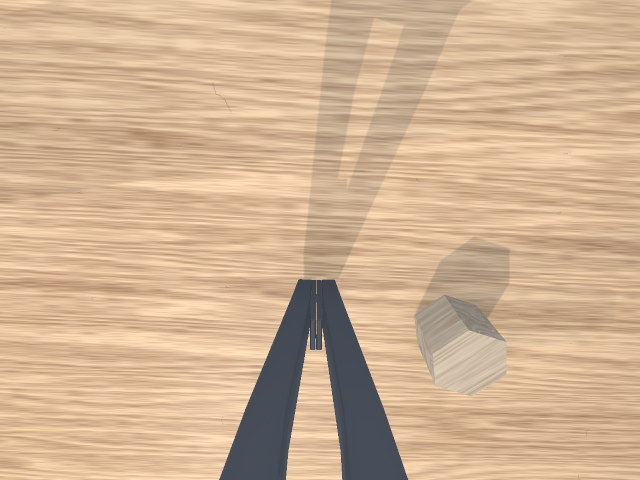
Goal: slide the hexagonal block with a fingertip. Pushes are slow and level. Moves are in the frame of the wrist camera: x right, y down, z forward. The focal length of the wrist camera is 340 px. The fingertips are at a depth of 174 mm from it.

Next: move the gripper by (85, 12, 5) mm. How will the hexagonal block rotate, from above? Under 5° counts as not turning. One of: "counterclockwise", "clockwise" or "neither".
clockwise

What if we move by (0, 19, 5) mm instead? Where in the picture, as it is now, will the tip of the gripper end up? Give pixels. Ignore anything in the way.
(316, 328)

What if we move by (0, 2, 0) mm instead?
(316, 296)

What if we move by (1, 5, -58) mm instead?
(317, 334)

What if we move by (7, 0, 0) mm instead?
(329, 292)
